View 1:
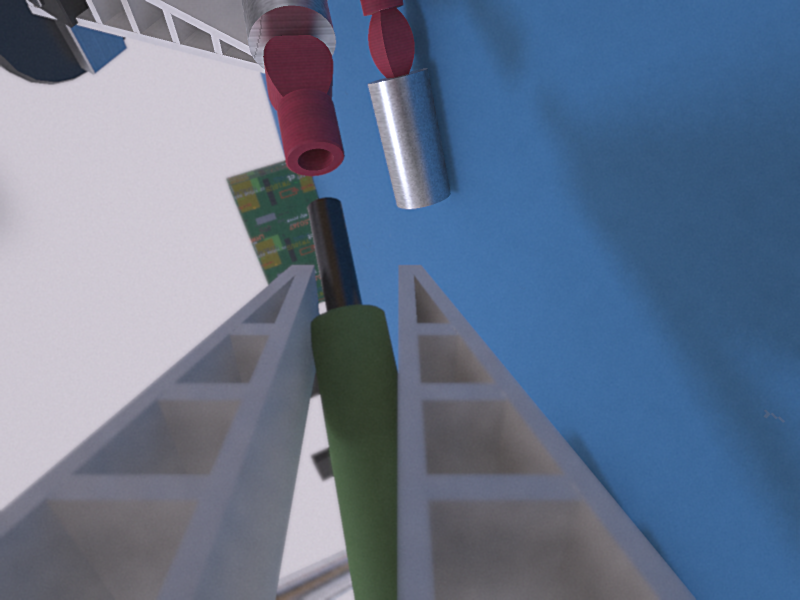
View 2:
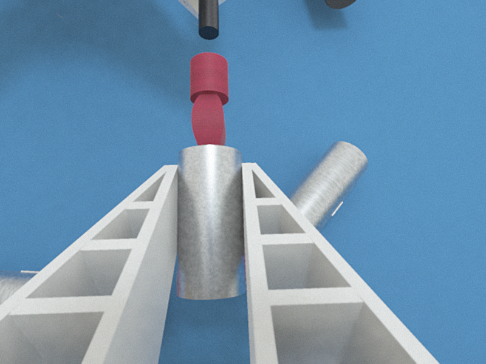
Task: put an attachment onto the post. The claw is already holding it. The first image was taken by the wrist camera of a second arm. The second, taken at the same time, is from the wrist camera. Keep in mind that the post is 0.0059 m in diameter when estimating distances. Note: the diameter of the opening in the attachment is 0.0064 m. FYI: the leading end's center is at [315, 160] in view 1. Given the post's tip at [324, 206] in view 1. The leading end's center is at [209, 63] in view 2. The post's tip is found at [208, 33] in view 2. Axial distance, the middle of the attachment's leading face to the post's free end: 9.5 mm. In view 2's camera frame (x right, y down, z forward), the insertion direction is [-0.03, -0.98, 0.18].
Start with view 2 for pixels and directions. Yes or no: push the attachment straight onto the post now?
Yes. It's lined up and straight, so push it straight on.

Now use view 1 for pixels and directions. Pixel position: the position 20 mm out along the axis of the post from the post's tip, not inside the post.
[306, 111]

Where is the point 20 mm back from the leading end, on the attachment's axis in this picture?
[298, 71]

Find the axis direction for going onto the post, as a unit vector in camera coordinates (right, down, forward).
[0.22, 0.93, -0.30]

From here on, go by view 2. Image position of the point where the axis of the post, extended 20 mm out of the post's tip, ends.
[209, 98]

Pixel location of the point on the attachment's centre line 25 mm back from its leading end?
[210, 148]

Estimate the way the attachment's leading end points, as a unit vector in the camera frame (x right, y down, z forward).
[-0.03, -0.98, 0.18]

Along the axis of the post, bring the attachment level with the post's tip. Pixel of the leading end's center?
[208, 33]

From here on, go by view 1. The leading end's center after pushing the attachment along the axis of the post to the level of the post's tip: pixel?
[324, 206]
